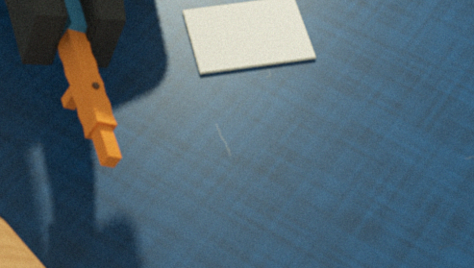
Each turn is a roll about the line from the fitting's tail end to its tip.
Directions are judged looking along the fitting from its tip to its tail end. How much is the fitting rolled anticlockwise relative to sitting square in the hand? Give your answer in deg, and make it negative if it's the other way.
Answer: -16
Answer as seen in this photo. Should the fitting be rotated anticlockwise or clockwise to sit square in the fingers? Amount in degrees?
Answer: 16° anticlockwise
